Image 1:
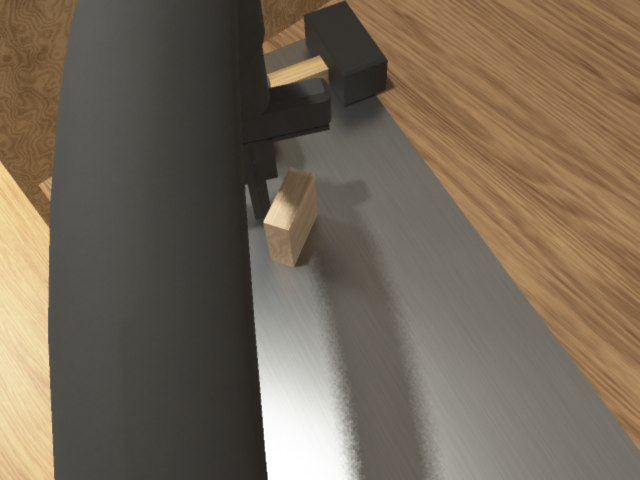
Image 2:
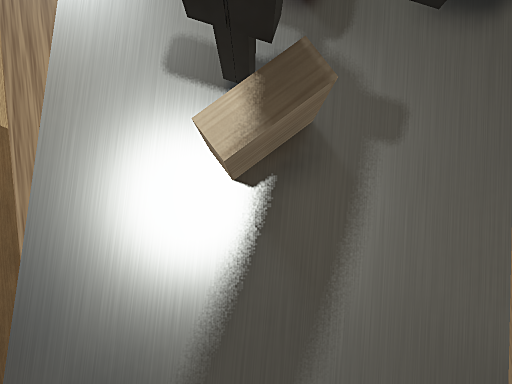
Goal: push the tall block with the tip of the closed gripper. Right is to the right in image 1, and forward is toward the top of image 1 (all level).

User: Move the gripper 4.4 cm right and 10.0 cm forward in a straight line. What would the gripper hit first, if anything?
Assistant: Nothing
